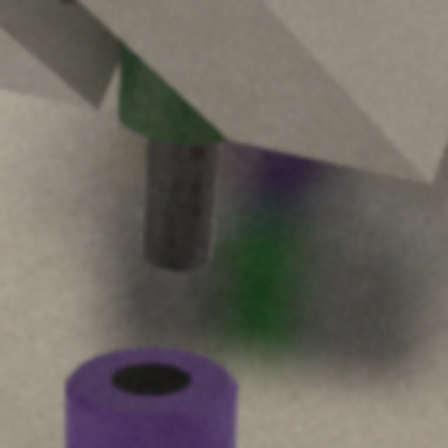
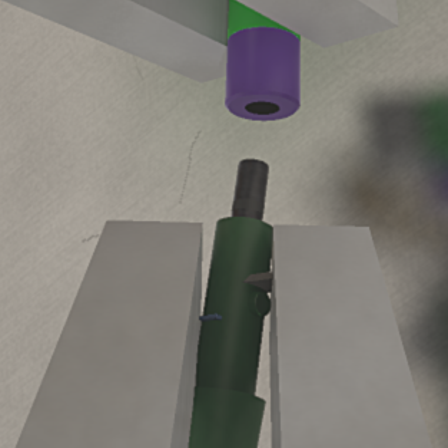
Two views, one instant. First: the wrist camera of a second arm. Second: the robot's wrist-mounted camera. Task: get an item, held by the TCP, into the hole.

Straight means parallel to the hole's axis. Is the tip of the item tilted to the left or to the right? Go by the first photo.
The tip is tilted to the left.
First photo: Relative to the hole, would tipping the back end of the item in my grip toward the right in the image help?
No
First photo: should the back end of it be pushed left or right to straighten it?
left
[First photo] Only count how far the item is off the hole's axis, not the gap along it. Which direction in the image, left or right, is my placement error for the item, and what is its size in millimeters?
Right, 1 mm
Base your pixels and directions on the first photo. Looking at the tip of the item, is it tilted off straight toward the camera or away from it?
Away
